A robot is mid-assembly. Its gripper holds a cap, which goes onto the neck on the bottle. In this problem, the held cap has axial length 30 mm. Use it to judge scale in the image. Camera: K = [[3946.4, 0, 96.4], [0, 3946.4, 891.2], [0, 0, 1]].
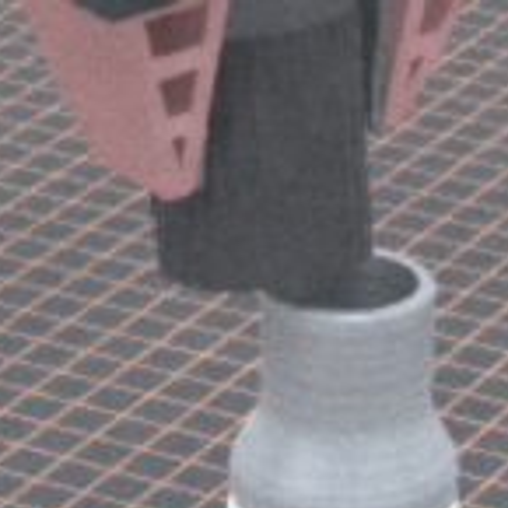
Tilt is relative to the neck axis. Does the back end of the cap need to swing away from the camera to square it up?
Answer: No

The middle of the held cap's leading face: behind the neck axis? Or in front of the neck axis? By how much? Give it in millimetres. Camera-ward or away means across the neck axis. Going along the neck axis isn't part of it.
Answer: Behind, 0.2 mm

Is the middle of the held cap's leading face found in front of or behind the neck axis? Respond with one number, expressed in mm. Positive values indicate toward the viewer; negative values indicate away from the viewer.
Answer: -0.2
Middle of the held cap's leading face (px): [265, 256]
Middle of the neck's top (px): [348, 281]
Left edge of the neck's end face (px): [265, 280]
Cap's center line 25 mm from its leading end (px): [248, 47]
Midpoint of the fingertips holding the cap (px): [251, 139]
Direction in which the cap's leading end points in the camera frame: [0.10, 0.88, 0.46]
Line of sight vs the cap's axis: 72°
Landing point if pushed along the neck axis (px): [265, 279]
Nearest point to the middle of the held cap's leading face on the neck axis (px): [349, 258]
